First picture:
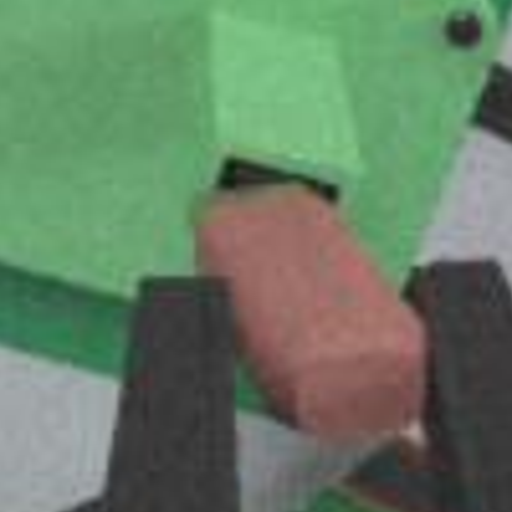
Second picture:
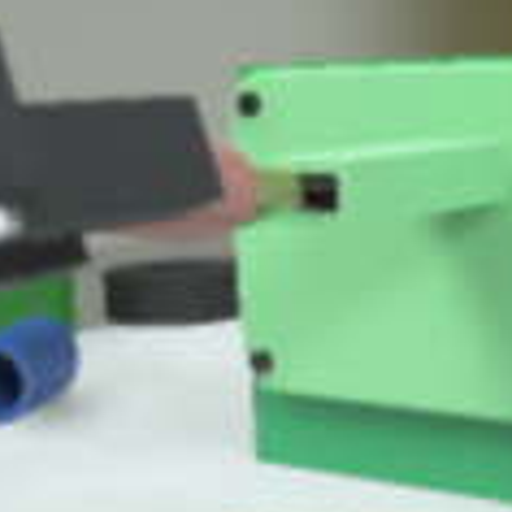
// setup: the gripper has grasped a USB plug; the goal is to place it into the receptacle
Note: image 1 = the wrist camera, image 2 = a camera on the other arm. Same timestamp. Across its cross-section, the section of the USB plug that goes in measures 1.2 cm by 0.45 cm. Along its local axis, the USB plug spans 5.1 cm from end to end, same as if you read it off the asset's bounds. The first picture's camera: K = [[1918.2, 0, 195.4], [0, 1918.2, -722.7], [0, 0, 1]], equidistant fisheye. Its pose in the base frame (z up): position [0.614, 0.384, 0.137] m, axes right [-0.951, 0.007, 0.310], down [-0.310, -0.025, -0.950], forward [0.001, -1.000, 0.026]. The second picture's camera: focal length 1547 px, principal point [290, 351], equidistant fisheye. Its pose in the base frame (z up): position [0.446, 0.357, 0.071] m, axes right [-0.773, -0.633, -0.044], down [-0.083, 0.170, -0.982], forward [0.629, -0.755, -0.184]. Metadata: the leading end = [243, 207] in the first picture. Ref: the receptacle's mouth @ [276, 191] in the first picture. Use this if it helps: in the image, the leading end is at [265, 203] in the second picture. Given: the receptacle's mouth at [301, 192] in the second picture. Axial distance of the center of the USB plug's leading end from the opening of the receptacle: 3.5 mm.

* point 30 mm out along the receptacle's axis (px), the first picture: [292, 329]
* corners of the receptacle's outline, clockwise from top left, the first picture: [227, 155], [341, 186], [325, 226], [212, 195]
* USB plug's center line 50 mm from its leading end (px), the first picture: [358, 390]
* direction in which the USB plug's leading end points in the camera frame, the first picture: [-0.16, 0.17, 0.97]
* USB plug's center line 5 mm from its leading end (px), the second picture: [244, 200]
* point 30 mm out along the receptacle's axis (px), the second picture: [143, 215]
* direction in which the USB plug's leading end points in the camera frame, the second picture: [0.55, 0.00, 0.83]
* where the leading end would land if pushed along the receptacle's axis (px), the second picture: [282, 200]
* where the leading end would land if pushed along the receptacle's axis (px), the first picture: [242, 192]
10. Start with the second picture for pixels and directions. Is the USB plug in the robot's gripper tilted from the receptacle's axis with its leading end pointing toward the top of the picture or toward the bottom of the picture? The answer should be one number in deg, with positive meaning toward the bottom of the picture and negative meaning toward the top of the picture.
10
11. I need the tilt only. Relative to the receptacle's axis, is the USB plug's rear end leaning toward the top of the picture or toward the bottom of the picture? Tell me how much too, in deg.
up, 10 deg
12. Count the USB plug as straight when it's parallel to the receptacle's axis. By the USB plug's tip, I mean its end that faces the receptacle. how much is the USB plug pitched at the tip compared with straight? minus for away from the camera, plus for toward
-7°
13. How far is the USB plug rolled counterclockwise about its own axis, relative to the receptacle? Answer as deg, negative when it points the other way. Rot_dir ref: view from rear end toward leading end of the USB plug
20
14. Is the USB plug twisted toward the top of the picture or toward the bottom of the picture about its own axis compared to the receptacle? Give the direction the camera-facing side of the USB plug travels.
up
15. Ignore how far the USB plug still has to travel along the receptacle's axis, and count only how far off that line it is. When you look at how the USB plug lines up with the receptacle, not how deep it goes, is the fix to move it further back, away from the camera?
No
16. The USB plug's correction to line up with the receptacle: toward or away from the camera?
Toward
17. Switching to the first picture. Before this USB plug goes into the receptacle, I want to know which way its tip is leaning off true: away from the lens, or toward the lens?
Away from the lens
